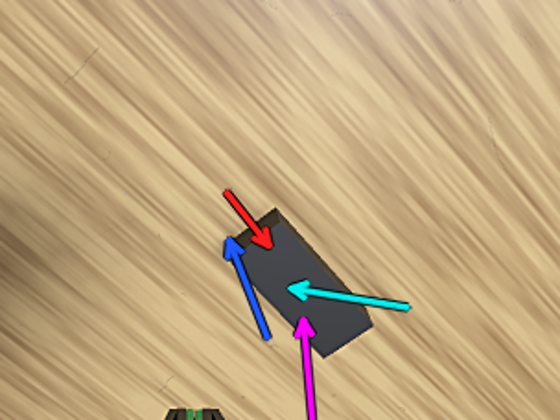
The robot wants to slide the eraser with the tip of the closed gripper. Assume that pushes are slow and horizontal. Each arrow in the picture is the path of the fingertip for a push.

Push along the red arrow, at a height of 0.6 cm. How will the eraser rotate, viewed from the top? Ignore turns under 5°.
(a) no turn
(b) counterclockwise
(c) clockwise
a

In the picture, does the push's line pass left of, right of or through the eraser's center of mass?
Through it

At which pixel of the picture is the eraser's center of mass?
(300, 285)

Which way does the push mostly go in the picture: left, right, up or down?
down

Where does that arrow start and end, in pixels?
From (226, 192) to (268, 245)
